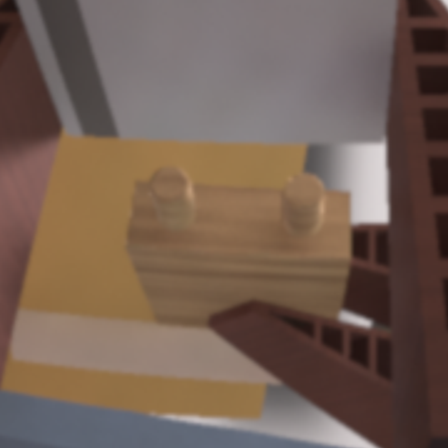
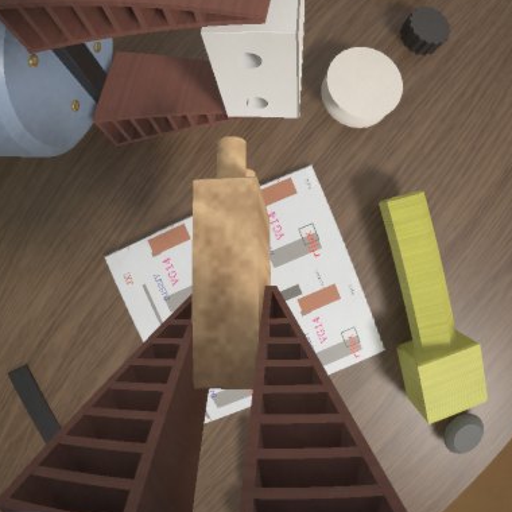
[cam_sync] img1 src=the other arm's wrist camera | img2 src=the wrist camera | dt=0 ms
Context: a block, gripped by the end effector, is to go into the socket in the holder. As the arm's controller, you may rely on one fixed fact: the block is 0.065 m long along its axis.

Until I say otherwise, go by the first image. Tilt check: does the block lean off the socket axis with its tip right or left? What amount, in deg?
right, 2°

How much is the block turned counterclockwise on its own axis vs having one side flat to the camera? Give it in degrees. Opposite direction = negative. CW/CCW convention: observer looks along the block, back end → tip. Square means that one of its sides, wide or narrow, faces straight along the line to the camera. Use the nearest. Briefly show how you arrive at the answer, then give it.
Across its tip, its midline runs from (149, 181) to (324, 190)
Square to the camera, that would run from (148, 194) to (323, 177)
So it's rolled about 10° counterclockwise
Answer: 10

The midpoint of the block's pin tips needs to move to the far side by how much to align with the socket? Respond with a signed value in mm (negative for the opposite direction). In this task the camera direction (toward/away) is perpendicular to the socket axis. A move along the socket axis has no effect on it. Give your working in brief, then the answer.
The first image: tip at (236, 187), socket at (218, 83)
The second image: tip at (238, 157), socket at (252, 83)
Let g be the gap along the axis, d the offset away from the first image's camera, and s the offset to the right in the first image
s ≈ 0.3 mm
In the first image it looks 20.0 mm out along the axis: 0.66 g - 0.75 d = 20.0
In the second image it looks -2.2 mm across the axis (right is positive): 1.0 d + 0.06 s = -2.2
Solving: g = 27.8 mm, d = -2.2 mm
Answer: 2.2

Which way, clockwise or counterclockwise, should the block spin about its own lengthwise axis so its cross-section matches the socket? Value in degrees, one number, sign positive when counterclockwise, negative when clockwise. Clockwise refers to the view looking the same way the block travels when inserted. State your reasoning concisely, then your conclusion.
Across its tip, its midline runs from (149, 181) to (324, 190)
Matched to the socket, that would run from (149, 181) to (324, 190)
So it's rolled about 0°
Answer: 0

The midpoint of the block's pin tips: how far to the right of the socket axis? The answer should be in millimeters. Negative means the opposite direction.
0.3

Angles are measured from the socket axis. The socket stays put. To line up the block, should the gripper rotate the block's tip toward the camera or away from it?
Rotate the tip 5° away from the camera.

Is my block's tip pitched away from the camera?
No.
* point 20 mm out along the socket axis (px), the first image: (229, 154)
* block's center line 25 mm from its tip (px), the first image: (241, 241)
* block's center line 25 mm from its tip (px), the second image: (237, 237)
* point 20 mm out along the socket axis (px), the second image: (247, 135)
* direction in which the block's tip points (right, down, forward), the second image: [-0.02, -1.00, 0.08]
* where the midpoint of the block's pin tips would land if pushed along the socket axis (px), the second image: (246, 82)
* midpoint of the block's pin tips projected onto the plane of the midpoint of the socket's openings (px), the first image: (221, 93)

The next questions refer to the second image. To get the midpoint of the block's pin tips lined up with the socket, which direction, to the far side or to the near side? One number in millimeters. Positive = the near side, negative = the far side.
-0.4
